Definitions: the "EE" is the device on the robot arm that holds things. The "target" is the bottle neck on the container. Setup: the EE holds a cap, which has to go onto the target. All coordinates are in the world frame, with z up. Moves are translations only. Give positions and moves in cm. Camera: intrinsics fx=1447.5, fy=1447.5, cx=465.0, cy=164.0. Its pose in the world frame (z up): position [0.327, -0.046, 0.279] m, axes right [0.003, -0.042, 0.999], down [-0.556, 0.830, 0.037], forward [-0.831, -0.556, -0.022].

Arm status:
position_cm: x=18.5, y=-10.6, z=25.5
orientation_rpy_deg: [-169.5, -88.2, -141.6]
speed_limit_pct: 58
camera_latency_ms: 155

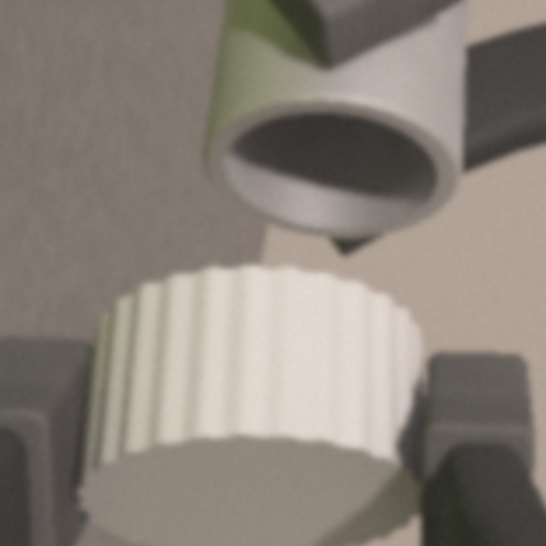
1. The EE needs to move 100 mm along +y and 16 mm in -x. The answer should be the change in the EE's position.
x=-1.6, y=10.0, z=0.0
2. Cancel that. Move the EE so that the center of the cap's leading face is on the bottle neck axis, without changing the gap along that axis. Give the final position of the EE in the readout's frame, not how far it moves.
x=18.2, y=-10.6, z=26.1
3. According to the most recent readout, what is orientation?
[-169.5, -88.2, -141.6]
